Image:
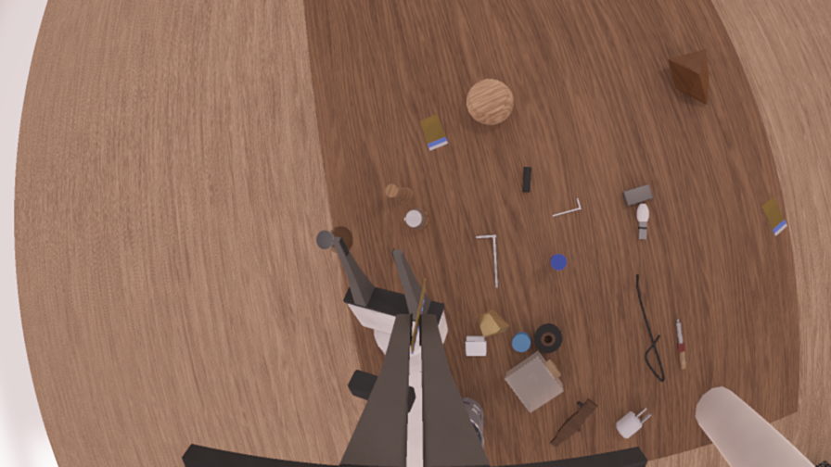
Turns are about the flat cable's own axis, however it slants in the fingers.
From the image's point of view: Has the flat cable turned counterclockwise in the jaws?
No
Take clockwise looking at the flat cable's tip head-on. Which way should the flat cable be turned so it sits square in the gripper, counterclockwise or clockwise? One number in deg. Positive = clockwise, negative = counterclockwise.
11
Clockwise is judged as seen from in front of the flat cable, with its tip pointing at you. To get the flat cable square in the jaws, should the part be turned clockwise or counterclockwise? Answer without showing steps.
Clockwise
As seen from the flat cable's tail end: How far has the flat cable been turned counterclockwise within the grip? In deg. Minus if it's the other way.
-11
